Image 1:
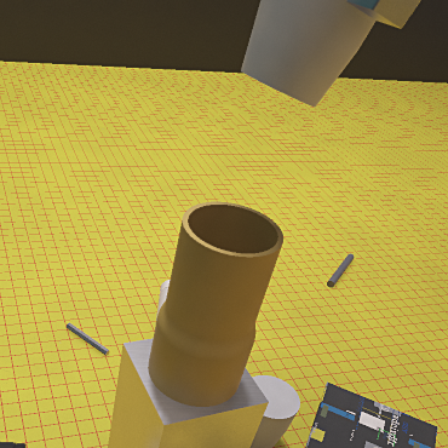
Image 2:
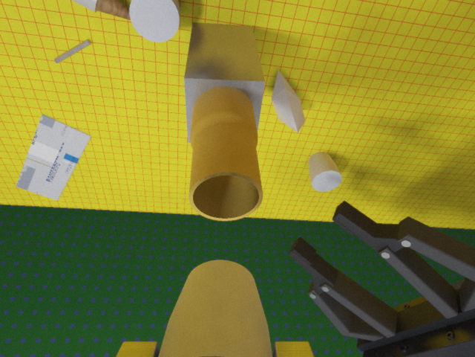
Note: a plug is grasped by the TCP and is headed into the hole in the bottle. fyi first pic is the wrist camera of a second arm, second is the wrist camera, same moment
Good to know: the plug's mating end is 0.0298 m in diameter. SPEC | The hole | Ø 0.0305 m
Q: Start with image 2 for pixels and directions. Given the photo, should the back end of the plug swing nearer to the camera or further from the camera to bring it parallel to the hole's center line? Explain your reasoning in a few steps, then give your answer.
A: If it were straight, the plug would be seen about 65° from end-on
It's seen about 47° from end-on
Its back end leans 65 - 47 = 18° nearer to the camera, so its leading end points further from the camera
So: further
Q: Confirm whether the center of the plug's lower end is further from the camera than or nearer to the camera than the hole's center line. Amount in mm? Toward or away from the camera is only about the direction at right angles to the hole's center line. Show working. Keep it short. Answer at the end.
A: Image 2: leading end at (220, 286), hole at (226, 198)
Image 1: leading end at (278, 88), hole at (233, 227)
Let g be the gap along the axis, d the offset away from image 2's camera, and s the offset to the right in image 2
s ≈ -2.8 mm
In image 2 it looks 30.2 mm out along the axis: 0.76 g + 0.65 d + 0.01 s = 30.2
In image 1 it looks 40.8 mm out along the axis: 0.88 g - 0.3 d - 0.38 s = 40.8
Solving: g = 43.6 mm, d = -4.5 mm
So: 4.5 mm nearer
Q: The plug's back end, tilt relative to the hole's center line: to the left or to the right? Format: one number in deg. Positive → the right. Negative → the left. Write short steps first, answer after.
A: Leading end at (220, 286)
20 mm back along its center line: (217, 340)
If it were straight, that would be at (221, 350)
The difference has a component of 3.7 px to the left
At about 3.4 px/mm, that's 3.7 / 3.4 = 1.1 mm
Its back end leans asin(1.1 / 20) = 3° that way, so its leading end points to the right
So: -3
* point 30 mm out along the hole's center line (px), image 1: (256, 140)
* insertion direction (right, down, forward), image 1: [-0.13, 0.74, 0.66]
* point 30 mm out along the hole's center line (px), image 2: (227, 257)
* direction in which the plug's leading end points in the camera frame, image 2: [0.00, -0.46, 0.89]
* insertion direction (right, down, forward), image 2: [-0.05, -0.72, 0.70]
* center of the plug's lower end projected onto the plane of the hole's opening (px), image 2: (219, 191)
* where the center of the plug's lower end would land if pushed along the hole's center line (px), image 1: (240, 221)
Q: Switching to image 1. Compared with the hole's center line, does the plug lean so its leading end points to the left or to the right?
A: left
